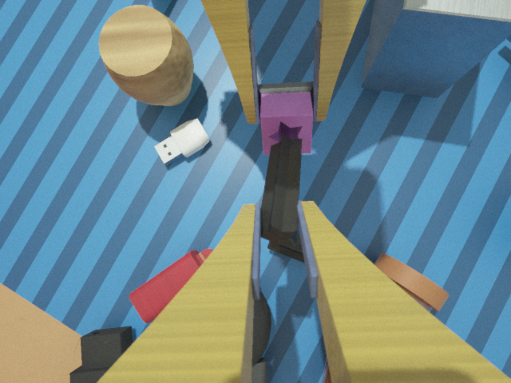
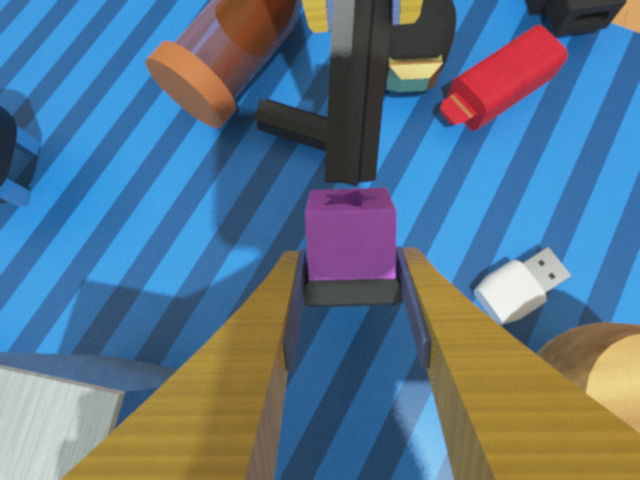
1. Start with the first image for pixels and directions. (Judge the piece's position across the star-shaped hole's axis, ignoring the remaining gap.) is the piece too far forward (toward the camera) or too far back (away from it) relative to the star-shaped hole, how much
too far back, 1.5 mm
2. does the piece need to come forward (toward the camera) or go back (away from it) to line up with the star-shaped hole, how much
forward, 1.5 mm
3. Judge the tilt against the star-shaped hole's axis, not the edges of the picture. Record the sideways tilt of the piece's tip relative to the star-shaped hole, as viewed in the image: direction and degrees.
Right, 5.3°
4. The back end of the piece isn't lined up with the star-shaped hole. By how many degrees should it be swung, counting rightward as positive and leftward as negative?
+5.3°
